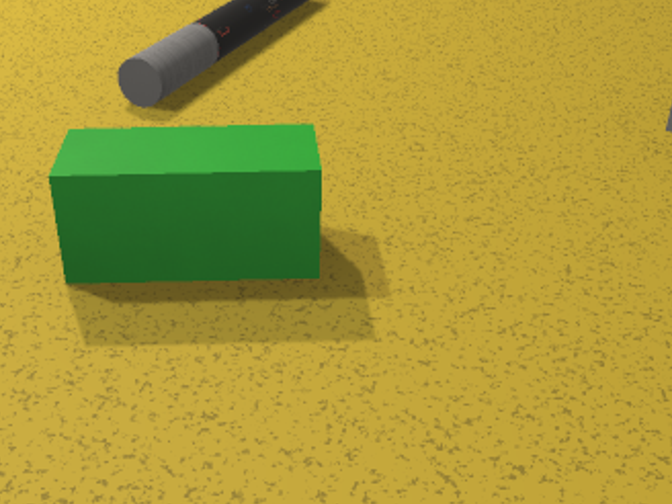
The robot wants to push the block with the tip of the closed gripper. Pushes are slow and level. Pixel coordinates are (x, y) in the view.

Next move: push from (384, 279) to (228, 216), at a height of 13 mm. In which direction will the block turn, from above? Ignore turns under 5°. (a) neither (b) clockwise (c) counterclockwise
c
